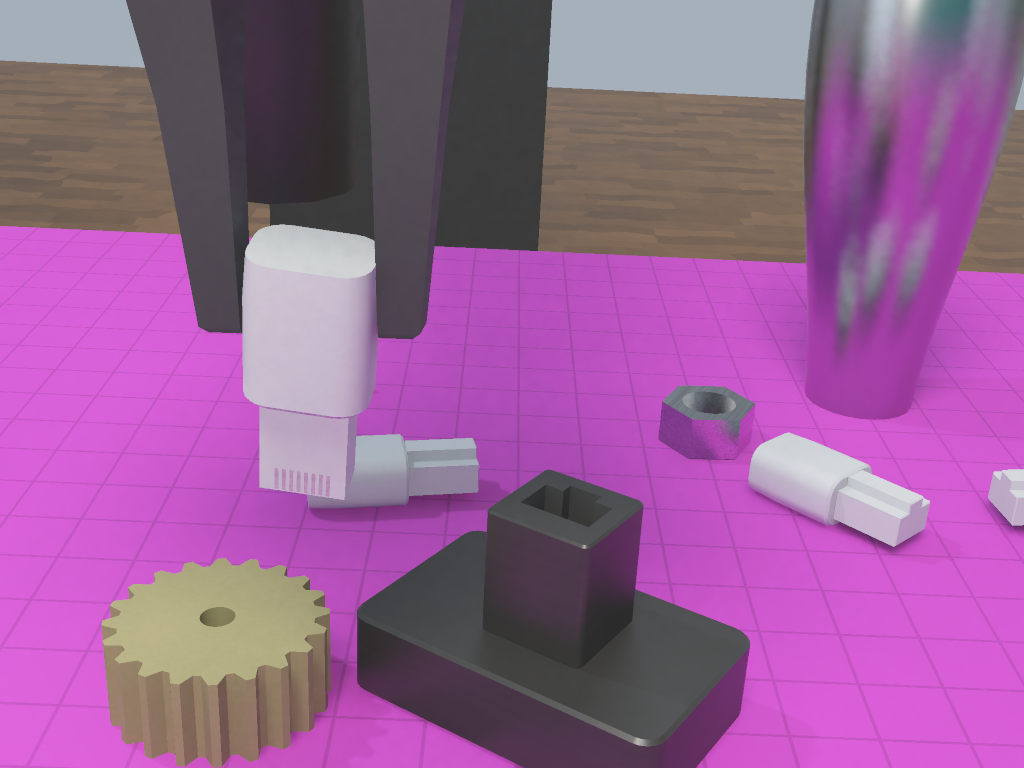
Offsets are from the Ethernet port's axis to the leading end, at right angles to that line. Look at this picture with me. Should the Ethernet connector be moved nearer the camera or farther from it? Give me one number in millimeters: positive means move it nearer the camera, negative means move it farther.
-19 mm
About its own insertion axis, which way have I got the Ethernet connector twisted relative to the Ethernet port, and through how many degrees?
Counterclockwise, through 29 degrees.
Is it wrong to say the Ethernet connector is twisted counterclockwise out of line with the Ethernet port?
No
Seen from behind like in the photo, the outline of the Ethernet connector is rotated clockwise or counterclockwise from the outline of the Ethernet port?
counterclockwise
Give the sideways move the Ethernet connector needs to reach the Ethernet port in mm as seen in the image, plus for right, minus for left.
+38 mm
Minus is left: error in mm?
-38 mm
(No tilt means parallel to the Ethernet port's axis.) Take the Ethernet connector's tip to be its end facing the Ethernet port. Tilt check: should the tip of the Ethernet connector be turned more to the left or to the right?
right
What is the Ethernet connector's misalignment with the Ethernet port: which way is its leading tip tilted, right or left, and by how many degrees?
Left, 3 degrees
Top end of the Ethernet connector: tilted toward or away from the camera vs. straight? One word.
toward
